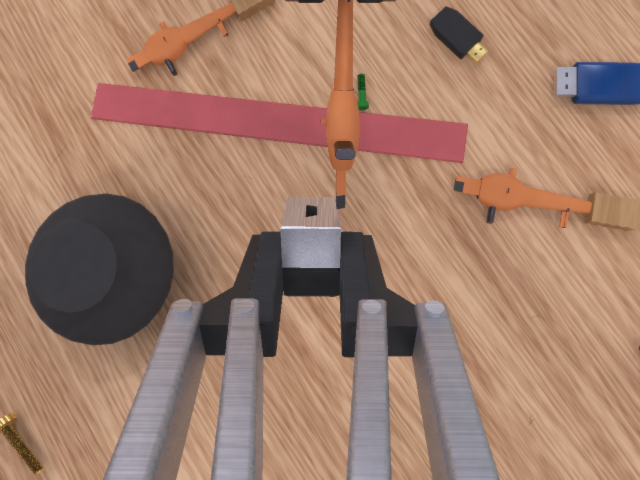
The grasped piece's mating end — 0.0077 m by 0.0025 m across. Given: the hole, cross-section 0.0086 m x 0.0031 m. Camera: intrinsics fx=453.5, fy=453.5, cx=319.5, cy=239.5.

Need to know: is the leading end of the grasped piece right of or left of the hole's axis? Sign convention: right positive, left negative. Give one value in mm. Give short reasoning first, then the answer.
Leading end at (340, 204), hole at (311, 210)
Gap along the axis ≈ 3.0 mm
Pushed straight in, it lands at (340, 213)
Its miss has a component of 28.3 px right
Scale that way ≈ 3.4 px/mm
Offset = 28.3 / 3.4 = 8.3 mm
Final answer: 8.3
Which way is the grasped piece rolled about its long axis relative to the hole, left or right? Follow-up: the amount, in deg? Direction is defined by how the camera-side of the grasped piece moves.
Right, 1°
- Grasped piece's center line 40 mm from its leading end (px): (344, 55)
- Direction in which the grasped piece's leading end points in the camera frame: [0.00, 0.89, 0.45]
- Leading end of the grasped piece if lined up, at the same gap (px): (311, 201)
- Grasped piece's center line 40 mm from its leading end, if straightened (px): (343, 55)
